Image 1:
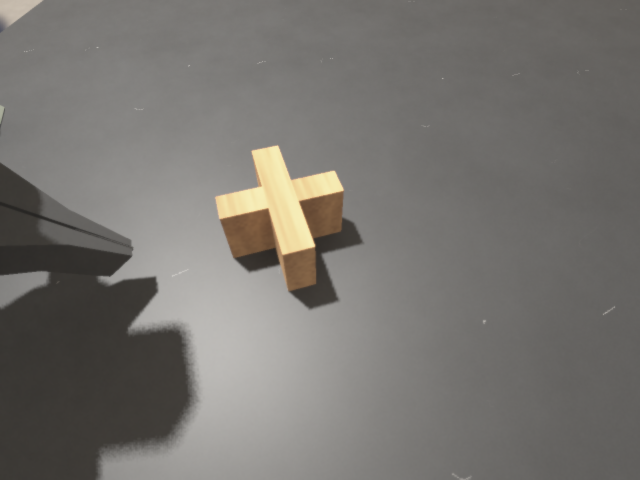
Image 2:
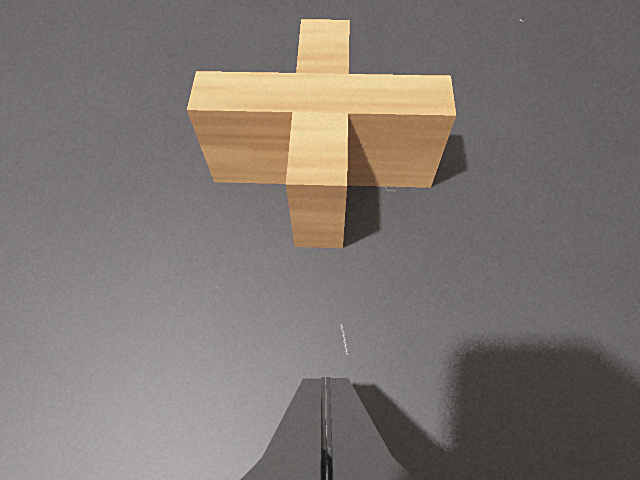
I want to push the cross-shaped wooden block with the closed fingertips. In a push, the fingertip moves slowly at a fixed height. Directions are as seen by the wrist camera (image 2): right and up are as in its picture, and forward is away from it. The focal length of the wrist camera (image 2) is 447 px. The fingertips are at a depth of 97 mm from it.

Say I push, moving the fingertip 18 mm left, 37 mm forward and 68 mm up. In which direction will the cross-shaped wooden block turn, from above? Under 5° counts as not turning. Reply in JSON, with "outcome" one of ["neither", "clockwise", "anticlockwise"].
{"outcome": "clockwise"}
